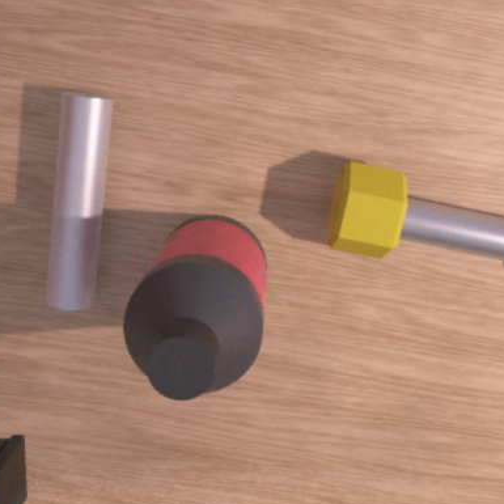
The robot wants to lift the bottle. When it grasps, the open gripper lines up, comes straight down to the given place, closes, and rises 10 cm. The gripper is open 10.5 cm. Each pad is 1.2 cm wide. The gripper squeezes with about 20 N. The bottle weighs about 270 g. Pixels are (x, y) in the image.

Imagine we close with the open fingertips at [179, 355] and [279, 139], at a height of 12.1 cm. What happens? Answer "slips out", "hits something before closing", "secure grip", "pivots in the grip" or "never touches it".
hits something before closing
